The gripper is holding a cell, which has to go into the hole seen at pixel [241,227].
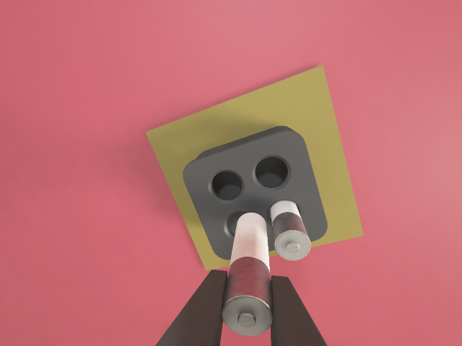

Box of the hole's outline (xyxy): [226, 213, 256, 240]
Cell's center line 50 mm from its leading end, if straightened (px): [246, 317]
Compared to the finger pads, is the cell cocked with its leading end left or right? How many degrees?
0.0°
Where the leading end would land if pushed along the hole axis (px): [252, 216]
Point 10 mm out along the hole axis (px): [239, 237]
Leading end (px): [251, 225]
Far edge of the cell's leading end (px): [250, 238]
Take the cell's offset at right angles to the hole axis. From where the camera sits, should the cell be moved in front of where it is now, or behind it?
behind
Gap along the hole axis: 9.4 mm
